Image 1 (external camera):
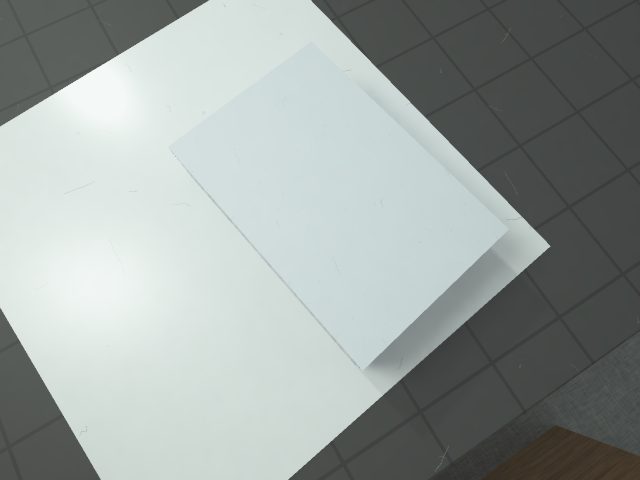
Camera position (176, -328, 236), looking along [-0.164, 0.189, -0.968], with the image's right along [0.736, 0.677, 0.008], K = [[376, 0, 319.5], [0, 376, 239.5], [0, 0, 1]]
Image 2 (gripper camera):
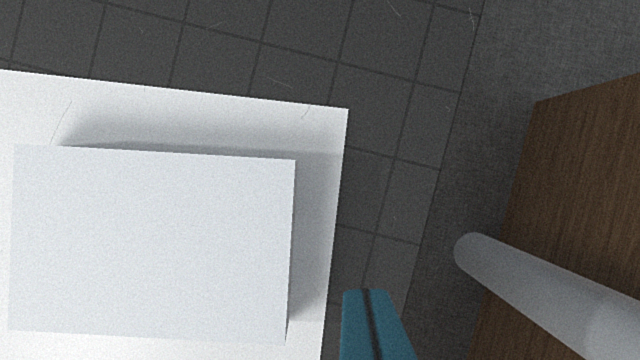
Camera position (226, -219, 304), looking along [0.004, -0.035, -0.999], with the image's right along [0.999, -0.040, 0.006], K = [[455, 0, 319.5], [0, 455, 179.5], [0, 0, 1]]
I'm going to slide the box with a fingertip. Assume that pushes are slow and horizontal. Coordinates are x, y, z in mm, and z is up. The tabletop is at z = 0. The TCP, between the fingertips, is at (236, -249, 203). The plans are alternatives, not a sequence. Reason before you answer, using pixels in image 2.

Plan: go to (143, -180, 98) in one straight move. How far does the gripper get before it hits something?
Path of the gripper's tip: (365, 295) to (128, 84)
Height above the table: 203 mm to 98 mm
Nothing is in the way.
Answer: All the way

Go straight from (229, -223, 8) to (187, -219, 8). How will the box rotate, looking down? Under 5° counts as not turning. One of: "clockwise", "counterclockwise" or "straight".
Center of mass: (162, 239)
Path: (322, 169) to (256, 165)
Looking along the push, its line passes 50 mm right of the center of mass.
Pushing on the right turns it counterclockwise.
Answer: counterclockwise

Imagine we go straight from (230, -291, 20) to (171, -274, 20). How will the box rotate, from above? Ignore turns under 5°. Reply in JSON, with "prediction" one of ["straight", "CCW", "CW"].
Center of mass: (162, 239)
Path: (328, 276) to (232, 253)
Looking along the push, its line passes 1 mm right of the center of mass.
That leaves almost no lever to turn it.
Answer: {"prediction": "straight"}

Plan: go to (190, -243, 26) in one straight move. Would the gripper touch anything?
Path of the gripper's tip: (365, 295) to (259, 204)
Height above the table: 203 mm to 26 mm
After 167 mm, a finger hits the box at (263, 210).
Answer: Yes

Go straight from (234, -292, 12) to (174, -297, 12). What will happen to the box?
Center of mass: (162, 239)
Path: (334, 274) to (241, 286)
Looking along the push, its line passes 38 mm left of the center of mass.
Pushing on the left turns it clockwise.
Answer: It slides, and turns clockwise by about 15° (seen from above).

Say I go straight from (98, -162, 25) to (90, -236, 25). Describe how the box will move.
Center of mass: (162, 239)
Path: (101, 78) to (96, 200)
Looking along the push, its line passes 40 mm right of the center of mass.
Pushing on the right turns it counterclockwise.
Answer: It slides, and turns counterclockwise by about 20° (seen from above).

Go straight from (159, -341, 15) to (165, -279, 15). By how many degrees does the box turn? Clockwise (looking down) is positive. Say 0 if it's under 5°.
Center of mass: (162, 239)
Path: (220, 357) to (225, 260)
Looking along the push, its line passes 38 mm right of the center of mass.
Pushing on the right turns it counterclockwise.
Answer: -19

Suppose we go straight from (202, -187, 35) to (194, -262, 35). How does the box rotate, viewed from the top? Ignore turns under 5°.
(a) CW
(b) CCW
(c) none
Center of mass: (162, 239)
Path: (273, 110) to (266, 236)
Looking along the push, its line passes 66 mm left of the center of mass.
Pushing on the left turns it clockwise.
Answer: a
